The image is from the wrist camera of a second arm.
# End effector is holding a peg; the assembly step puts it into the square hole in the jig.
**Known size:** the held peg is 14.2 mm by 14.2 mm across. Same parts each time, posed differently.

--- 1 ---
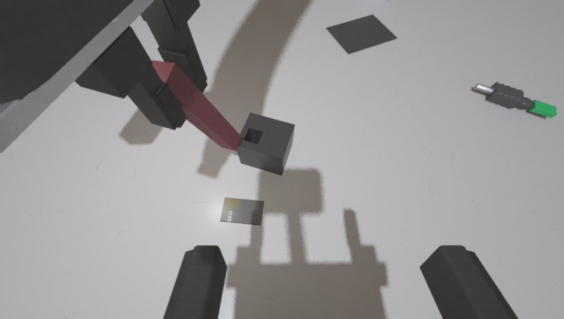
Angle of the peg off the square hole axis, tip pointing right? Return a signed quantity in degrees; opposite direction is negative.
14
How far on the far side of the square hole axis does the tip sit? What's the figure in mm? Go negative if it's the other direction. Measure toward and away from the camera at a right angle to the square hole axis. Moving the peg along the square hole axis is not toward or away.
-4.8

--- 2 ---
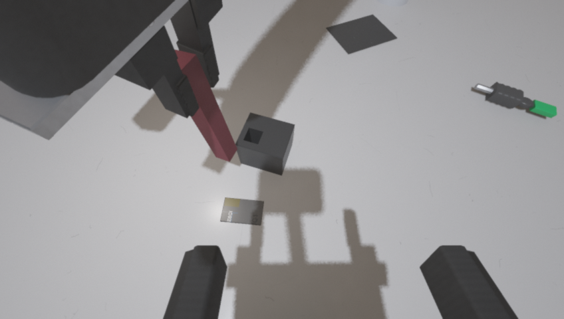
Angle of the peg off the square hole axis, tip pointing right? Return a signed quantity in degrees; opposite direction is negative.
4
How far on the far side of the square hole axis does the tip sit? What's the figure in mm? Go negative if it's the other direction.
-11.5

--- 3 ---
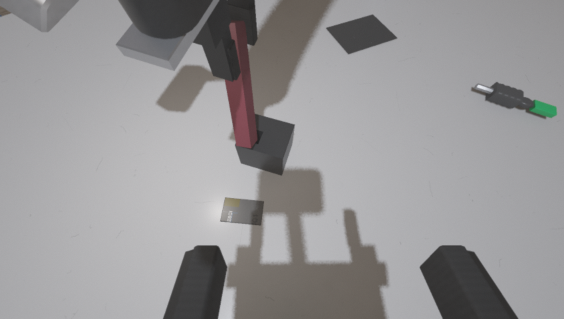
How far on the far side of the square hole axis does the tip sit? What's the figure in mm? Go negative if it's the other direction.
-8.7

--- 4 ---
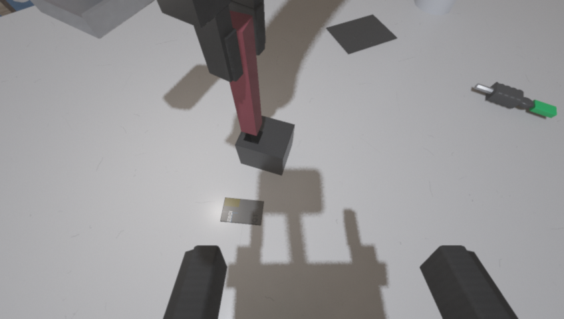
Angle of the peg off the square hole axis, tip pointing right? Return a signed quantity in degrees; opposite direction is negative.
0
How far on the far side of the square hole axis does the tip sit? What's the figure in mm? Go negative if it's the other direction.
0.1

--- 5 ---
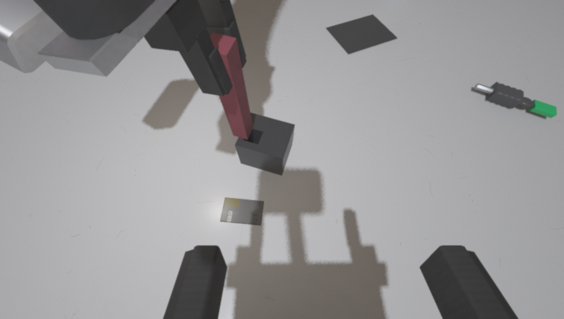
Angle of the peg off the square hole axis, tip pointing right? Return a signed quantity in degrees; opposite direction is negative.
1
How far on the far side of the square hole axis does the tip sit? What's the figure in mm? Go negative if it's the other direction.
6.0

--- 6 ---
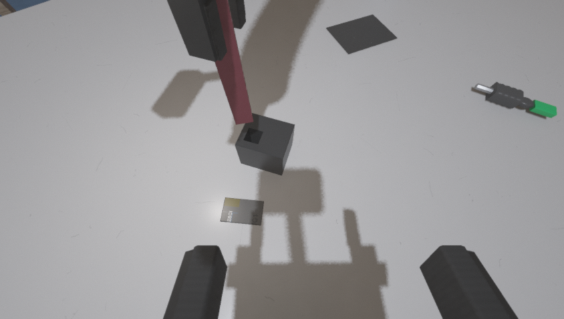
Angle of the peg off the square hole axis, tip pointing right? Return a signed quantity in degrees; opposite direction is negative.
2
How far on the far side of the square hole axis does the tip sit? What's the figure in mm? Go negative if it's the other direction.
2.1

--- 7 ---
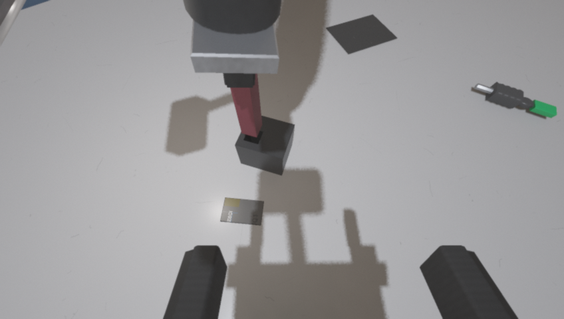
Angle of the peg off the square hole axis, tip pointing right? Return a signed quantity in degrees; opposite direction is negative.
0
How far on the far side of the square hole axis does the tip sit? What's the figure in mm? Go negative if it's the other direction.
0.0

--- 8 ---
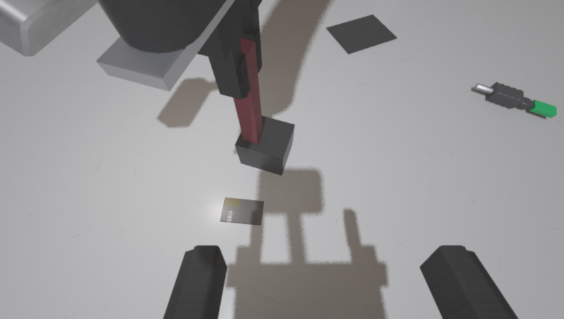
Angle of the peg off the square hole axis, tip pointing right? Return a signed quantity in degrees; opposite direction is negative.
0
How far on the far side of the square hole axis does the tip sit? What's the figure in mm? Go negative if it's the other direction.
0.0
